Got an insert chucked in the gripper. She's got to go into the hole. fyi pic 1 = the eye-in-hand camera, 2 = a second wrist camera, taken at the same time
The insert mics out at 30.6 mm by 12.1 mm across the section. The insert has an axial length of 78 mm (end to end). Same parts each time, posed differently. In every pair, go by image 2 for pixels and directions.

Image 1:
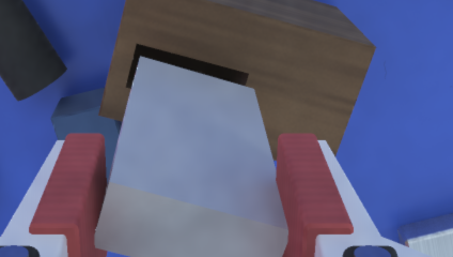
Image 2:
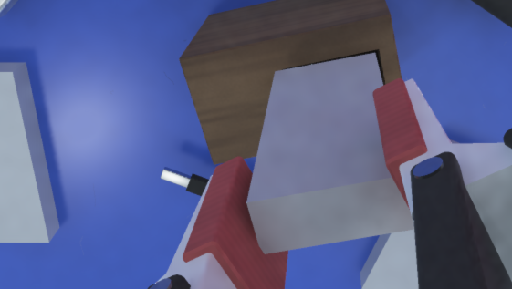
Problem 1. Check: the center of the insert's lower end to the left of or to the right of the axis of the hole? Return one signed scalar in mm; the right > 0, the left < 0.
-1.7
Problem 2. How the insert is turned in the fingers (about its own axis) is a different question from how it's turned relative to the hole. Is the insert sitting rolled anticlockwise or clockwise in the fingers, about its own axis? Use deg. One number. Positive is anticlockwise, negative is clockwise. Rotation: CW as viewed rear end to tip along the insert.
-17
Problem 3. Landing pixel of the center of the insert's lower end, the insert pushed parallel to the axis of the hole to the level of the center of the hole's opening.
(328, 74)

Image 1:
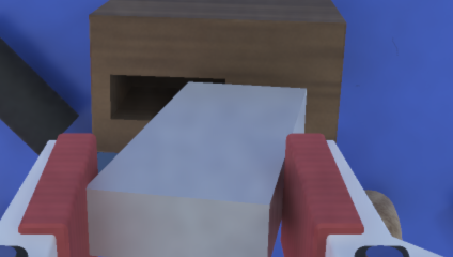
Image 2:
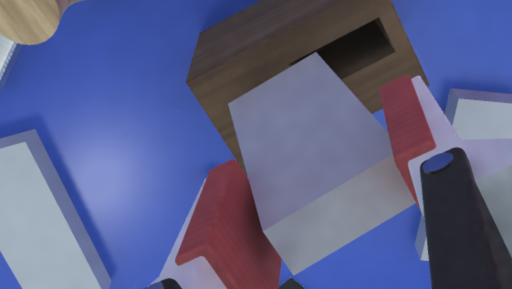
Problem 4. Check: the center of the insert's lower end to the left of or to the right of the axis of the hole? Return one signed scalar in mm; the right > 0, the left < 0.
-20.7
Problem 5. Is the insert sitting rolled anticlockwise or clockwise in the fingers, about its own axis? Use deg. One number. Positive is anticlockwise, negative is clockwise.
0
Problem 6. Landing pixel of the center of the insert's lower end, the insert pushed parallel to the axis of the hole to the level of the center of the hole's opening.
(281, 88)
